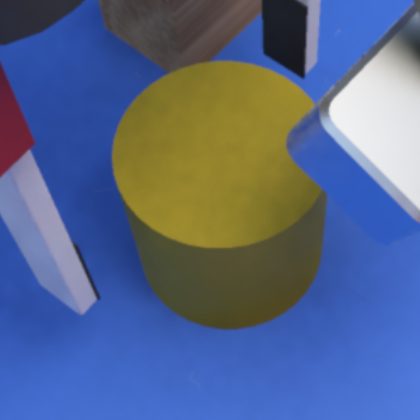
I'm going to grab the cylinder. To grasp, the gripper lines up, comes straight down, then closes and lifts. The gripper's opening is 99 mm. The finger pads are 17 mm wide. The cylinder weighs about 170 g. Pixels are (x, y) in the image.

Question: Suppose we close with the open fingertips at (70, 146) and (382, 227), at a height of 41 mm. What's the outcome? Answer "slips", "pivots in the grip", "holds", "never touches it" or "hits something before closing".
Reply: holds
